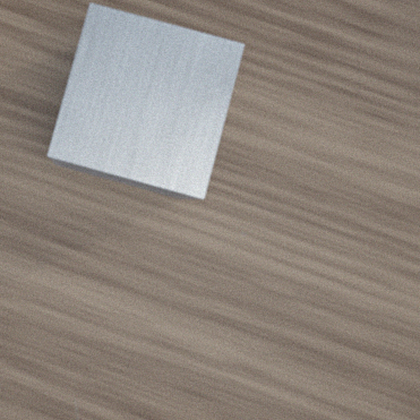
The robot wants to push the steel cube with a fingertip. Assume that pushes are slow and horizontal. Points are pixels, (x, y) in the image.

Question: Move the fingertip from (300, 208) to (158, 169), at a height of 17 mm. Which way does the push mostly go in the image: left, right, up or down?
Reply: left

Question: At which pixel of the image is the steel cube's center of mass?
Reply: (140, 110)

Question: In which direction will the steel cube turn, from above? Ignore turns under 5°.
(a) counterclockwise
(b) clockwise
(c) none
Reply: b
